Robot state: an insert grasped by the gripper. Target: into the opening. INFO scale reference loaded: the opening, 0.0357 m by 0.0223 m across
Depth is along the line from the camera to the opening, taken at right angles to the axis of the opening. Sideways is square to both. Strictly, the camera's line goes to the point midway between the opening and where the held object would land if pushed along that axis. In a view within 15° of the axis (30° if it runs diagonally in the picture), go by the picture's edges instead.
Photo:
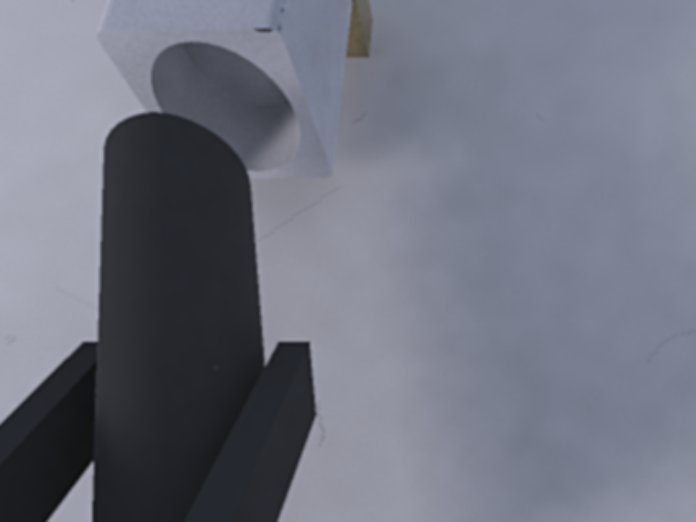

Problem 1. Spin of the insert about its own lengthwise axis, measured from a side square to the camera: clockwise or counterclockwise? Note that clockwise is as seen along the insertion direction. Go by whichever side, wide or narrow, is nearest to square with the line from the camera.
counterclockwise
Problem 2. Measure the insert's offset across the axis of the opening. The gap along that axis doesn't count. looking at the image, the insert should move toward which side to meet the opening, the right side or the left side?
the right side
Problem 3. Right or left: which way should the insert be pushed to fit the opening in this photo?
It should be pushed to the right.
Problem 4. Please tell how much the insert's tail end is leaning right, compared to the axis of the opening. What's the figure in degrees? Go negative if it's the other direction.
11
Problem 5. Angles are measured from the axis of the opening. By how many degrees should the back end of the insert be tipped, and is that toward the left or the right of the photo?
11°, toward the left.
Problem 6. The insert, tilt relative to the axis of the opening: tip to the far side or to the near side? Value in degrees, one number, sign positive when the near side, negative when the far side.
-5
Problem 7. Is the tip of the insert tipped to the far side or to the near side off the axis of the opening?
far side
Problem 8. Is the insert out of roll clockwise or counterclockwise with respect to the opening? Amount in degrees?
clockwise, 1°
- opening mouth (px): (229, 114)
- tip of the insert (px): (182, 171)
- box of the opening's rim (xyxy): [151, 42, 300, 170]
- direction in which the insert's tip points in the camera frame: [-0.21, -0.86, 0.47]
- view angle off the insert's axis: 55°
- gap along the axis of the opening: 11.6 mm
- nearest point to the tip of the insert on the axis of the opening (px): (217, 172)
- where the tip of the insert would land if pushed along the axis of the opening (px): (195, 112)
